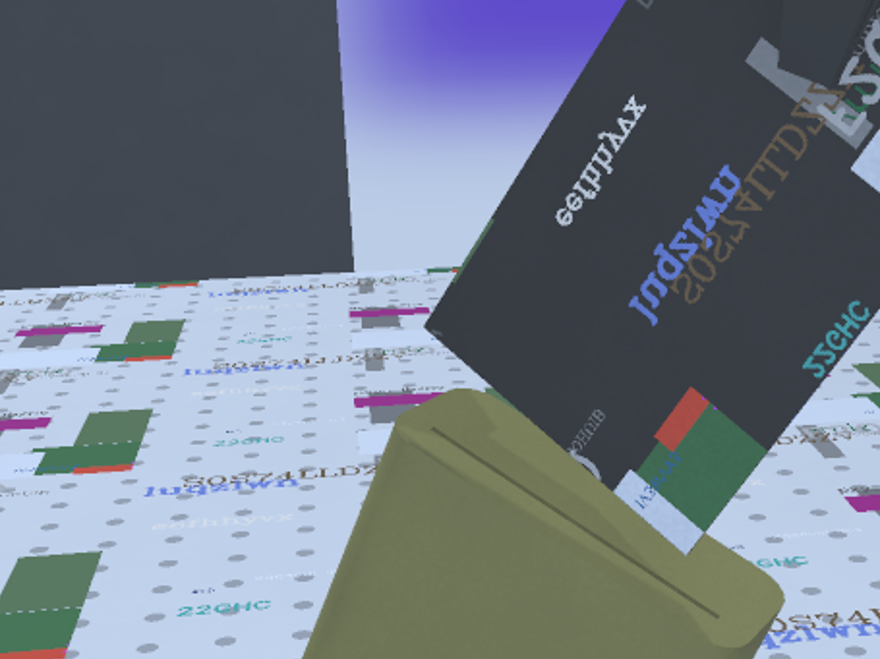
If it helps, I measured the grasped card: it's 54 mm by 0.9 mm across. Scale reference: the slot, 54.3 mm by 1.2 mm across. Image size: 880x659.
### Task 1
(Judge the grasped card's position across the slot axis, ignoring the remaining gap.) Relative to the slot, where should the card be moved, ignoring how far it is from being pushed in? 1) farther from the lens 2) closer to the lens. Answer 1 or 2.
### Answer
2
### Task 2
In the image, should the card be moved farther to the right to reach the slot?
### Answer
Yes
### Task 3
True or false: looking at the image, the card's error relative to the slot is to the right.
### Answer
False
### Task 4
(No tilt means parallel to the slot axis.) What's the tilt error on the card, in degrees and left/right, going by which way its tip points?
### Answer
9° left
